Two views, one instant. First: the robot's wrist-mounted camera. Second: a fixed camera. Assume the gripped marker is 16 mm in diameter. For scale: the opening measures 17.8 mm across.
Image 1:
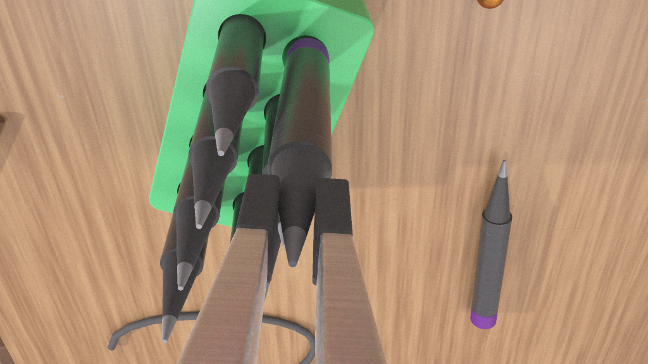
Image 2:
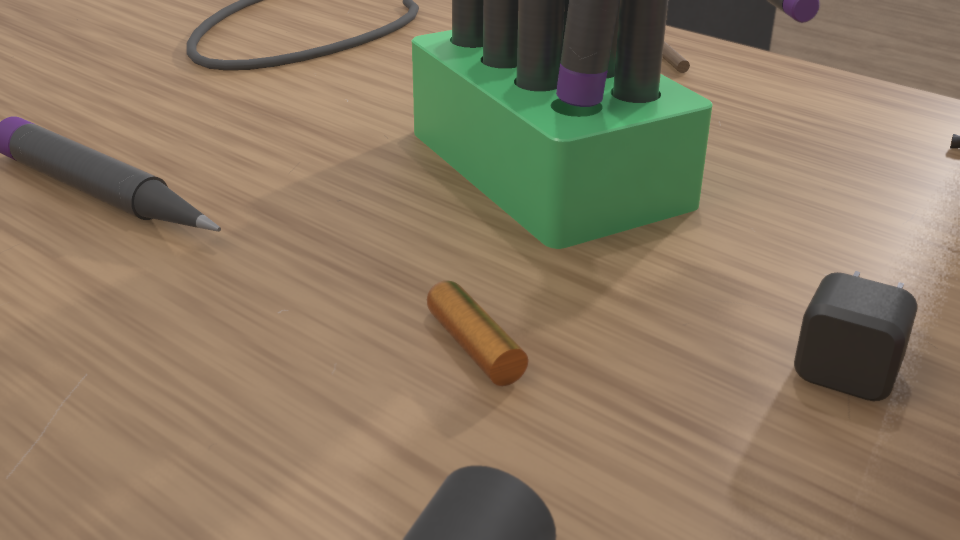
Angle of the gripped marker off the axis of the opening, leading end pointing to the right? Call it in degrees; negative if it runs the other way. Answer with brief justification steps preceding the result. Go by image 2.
Leading end at [579, 98]
30 mm back along its center line: [592, 12]
If it were straight, that would be at [584, 12]
The difference has a component of 8.0 px to the right
At about 3.09 px/mm, that's 8.0 / 3.09 = 2.6 mm
Its tail end leans asin(2.6 / 30) = 5° that way, so its leading end points to the left
Final answer: -5
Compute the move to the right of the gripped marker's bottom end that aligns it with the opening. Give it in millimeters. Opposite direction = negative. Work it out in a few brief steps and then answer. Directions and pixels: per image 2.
Leading end at [579, 98], opening at [576, 106]
Gap along the axis ≈ 3.4 mm
Pushed straight in, it lands at [578, 108]
Its miss has a component of 1.9 px to the right
Scale that way ≈ 2.93 px/mm
Offset = 1.9 / 2.93 = 0.6 mm
Final answer: -0.6
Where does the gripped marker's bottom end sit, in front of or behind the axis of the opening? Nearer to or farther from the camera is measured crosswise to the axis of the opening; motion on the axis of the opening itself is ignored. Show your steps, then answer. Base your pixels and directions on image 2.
Image 2: leading end at [579, 98], opening at [576, 106]
Image 1: leading end at [308, 58], opening at [305, 58]
Let g be the gap along the axis, d the offset away from image 2's camera, and s the offset to the right in image 2
s ≈ 0.7 mm
In image 2 it looks 2.6 mm out along the axis: 0.92 g + 0.39 d = 2.6
In image 1 it looks 0.9 mm across the axis (right is positive): -0.84 d - 0.54 s = 0.9
Solving: g = 3.5 mm, d = -1.5 mm
Final answer: in front
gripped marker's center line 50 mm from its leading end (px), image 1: [303, 111]
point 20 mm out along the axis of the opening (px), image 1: [307, 79]
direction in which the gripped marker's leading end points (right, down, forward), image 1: [0.00, -0.52, 0.86]
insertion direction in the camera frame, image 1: [-0.06, -0.57, 0.82]
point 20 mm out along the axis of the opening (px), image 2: [579, 50]
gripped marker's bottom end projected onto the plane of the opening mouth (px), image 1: [307, 54]
